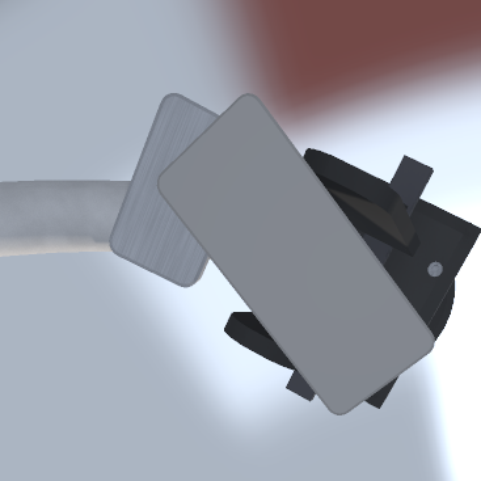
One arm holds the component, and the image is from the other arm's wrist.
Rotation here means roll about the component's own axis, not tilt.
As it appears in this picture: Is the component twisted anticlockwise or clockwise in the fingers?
Clockwise
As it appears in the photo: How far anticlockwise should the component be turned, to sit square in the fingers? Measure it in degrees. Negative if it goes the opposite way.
25
